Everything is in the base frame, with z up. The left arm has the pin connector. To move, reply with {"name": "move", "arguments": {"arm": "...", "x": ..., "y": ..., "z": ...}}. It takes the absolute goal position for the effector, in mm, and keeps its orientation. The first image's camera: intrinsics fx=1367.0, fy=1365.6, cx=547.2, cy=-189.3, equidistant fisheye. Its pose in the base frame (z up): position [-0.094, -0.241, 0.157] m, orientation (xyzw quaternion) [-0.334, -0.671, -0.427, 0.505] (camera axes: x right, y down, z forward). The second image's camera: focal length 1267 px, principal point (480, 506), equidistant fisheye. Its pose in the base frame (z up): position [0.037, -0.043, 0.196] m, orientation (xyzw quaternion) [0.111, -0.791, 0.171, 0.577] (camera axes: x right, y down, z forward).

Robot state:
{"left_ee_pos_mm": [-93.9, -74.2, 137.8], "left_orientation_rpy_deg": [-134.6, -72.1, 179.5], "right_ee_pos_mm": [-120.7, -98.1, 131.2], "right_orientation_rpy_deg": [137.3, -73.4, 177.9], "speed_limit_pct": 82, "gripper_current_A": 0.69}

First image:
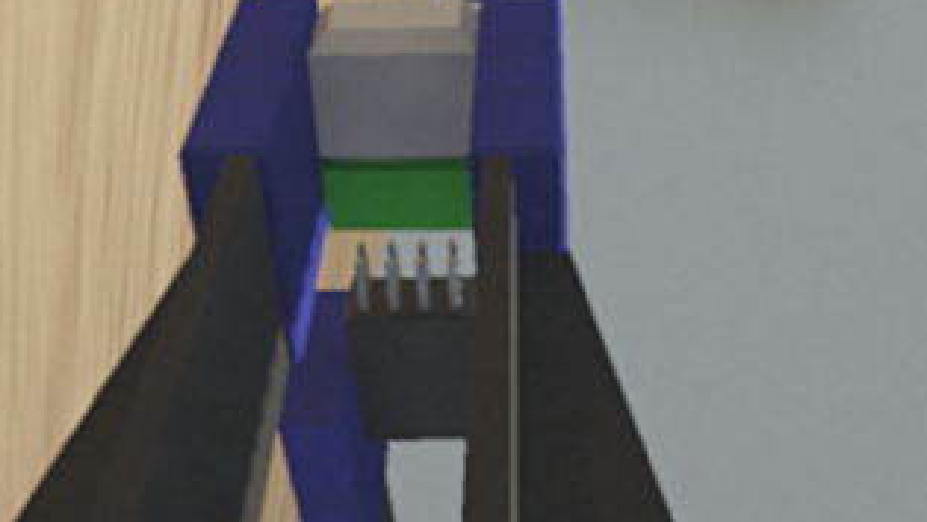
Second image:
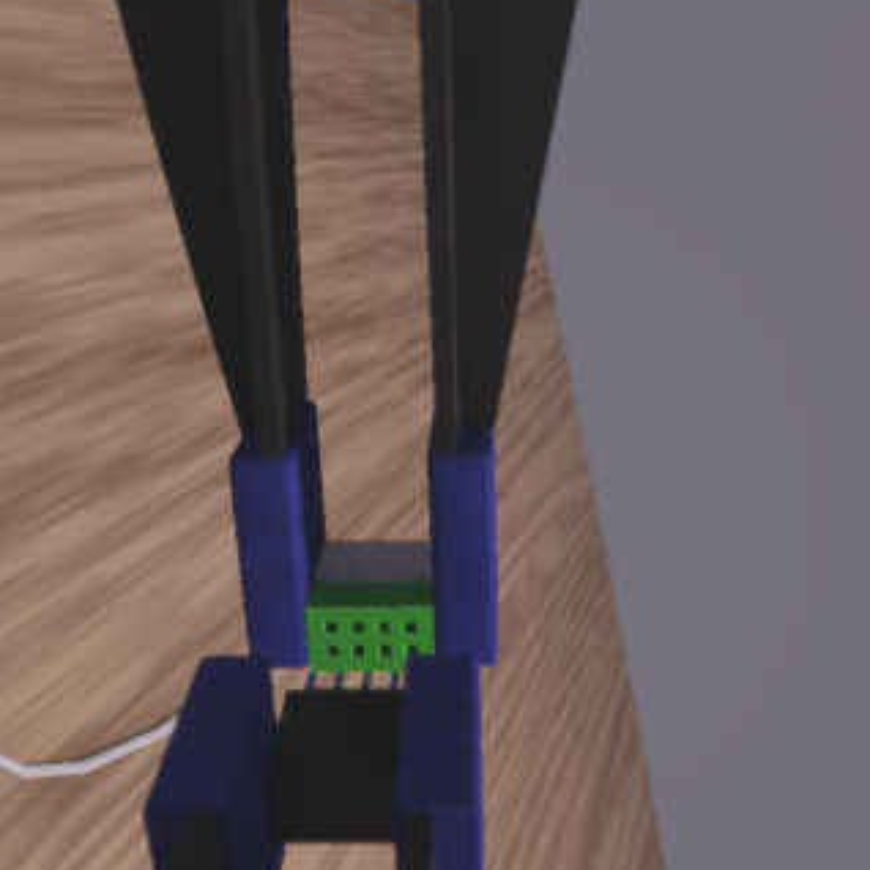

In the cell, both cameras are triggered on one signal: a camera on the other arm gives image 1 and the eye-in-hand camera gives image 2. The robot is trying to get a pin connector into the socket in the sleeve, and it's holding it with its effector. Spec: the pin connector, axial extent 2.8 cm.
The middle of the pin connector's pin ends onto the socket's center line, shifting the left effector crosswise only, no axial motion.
{"name": "move", "arguments": {"arm": "left", "x": -92.7, "y": -75.9, "z": 139.6}}
